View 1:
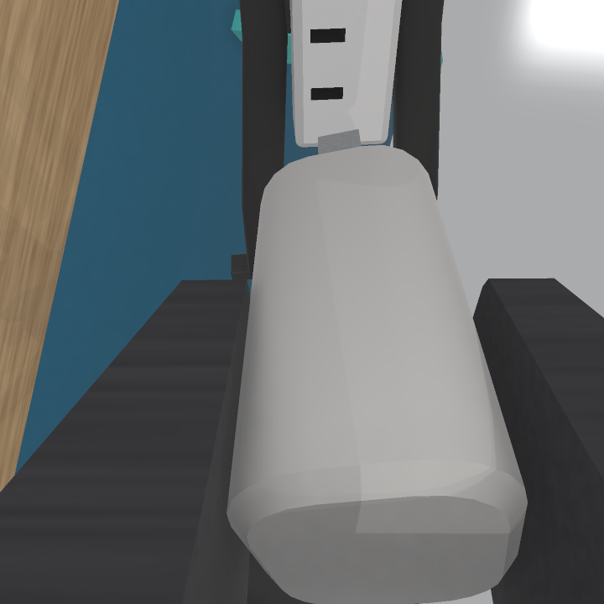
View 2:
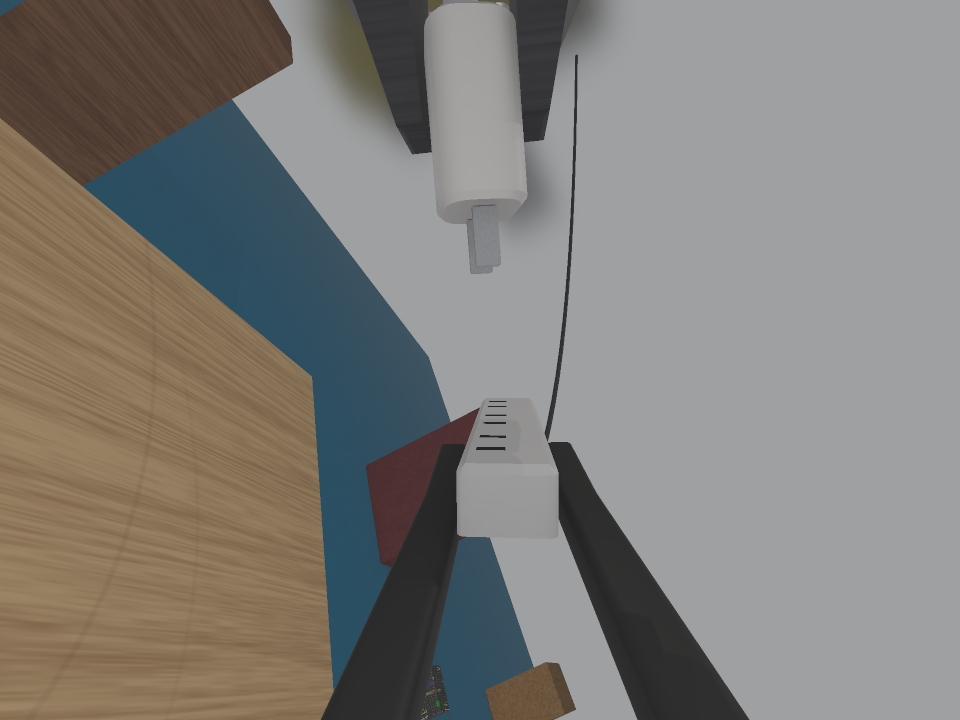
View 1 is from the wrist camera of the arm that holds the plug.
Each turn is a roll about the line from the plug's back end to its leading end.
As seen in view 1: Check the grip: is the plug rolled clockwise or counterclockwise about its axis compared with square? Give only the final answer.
Counterclockwise

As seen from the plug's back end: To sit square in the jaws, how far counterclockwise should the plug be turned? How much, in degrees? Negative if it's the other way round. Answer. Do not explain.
-12

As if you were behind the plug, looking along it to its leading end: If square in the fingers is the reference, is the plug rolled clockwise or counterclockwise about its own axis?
Counterclockwise
